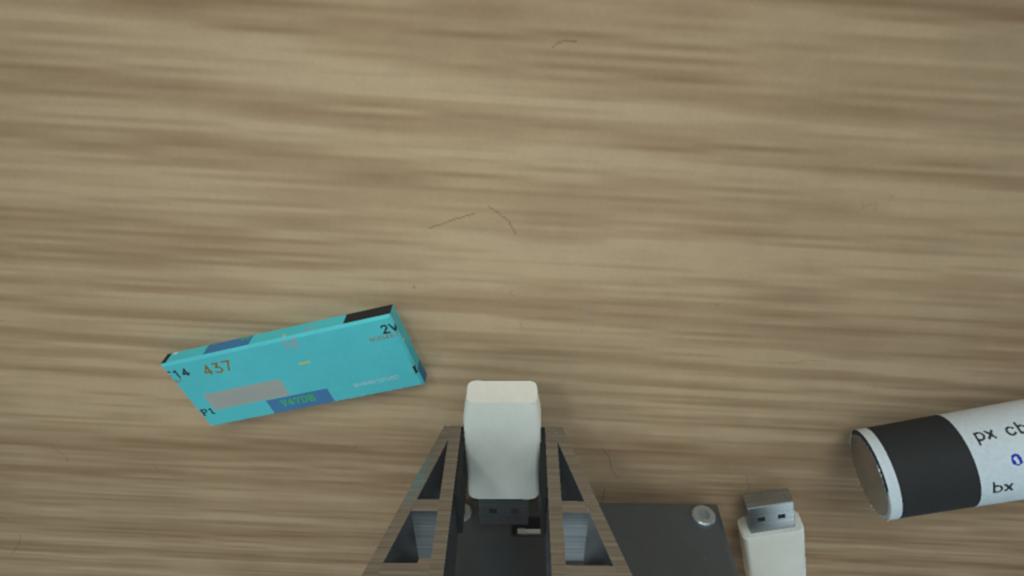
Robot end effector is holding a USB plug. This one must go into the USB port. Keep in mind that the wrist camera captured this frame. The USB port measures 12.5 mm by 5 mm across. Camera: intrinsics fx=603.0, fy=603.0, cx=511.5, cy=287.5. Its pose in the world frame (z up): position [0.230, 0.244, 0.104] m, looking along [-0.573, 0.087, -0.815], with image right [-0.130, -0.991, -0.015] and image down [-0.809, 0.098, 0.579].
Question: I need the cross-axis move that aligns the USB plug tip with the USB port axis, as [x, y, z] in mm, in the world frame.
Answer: [-1.1, -8.1, -1.8]
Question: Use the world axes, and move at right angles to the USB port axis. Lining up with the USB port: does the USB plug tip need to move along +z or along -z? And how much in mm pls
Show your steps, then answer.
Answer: Move right ≈ 8.1 mm, along [-0.13, -0.99, 0.01]
Move to the far side ≈ 1.8 mm, along [0.00, -0.01, -1.00]
z: 8.1 × 0.01 + 1.8 × -1.0 = -1.7 mm
Final answer: -z, 1.7 mm
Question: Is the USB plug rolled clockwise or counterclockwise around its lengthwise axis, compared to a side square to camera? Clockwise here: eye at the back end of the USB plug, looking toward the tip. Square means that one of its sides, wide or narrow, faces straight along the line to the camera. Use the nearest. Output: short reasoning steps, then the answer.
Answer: Across its tip, its midline runs from (480,516) to (528,517)
Square to the camera, that would run from (480,517) to (528,516)
So it's rolled about 2° clockwise
Final answer: clockwise
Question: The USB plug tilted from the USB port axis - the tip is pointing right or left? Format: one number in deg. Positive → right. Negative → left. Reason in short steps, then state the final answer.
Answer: Tip at (504,516)
30 mm back along its center line: (502,436)
If it were straight, that would be at (503,436)
The difference has a component of 0.4 px left
At about 4.48 px/mm, that's 0.4 / 4.48 = 0.1 mm
Its back end leans asin(0.1 / 30) = 0° that way
Final answer: 0
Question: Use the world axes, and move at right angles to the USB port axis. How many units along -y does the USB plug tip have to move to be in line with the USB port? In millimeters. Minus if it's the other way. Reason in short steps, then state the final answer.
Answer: Move right ≈ 8.1 mm, along [-0.13, -0.99, 0.01]
Move to the far side ≈ 1.8 mm, along [0.00, -0.01, -1.00]
y: 8.1 × -0.99 + 1.8 × -0.01 = -8.0 mm
Final answer: 8.0
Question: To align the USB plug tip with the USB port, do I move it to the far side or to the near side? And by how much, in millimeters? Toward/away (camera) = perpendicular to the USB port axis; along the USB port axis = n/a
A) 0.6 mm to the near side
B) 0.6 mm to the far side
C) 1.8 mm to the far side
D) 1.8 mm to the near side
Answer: C
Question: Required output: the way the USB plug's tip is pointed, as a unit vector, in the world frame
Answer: [-0.99, 0.13, 0.00]
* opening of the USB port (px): (536,526)
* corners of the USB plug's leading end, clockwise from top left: (481,508), (528,509), (528,525), (480,524)
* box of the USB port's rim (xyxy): [511, 517, 560, 535]
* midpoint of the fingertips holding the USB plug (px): (503,445)
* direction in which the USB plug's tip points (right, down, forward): [0.00, 0.82, 0.58]
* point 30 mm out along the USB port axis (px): (538,450)
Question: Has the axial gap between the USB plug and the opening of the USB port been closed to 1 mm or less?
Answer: no
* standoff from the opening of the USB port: 6.7 mm
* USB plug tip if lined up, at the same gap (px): (536,510)
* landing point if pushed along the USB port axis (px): (504,532)
